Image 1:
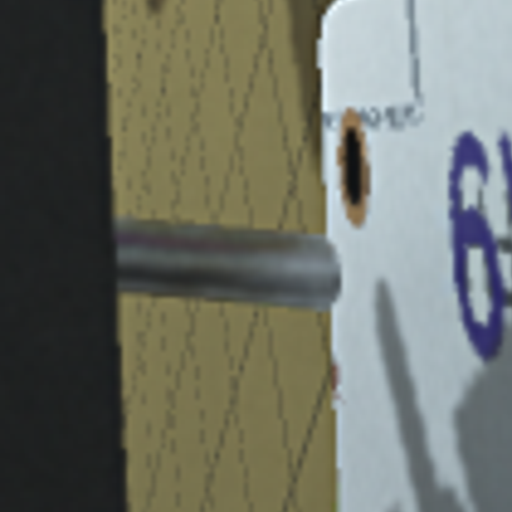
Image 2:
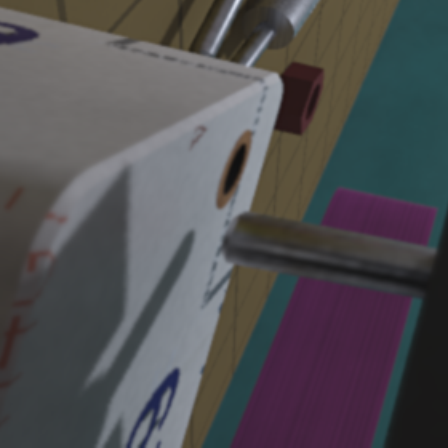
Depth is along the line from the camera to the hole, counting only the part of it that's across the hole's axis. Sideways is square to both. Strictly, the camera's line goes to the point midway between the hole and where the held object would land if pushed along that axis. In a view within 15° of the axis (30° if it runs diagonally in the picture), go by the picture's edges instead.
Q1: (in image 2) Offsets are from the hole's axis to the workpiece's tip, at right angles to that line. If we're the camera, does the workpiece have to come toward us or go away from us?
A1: away from us

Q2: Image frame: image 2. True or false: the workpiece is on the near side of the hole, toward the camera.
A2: True

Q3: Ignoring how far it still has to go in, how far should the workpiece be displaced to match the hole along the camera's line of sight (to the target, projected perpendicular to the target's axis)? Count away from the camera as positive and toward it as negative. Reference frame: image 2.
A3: +4 mm

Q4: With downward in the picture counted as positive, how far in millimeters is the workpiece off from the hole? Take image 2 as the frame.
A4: +5 mm

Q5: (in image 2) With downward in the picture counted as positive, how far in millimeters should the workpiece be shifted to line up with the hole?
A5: -5 mm

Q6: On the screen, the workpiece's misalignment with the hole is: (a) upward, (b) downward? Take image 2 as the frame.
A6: (b) downward
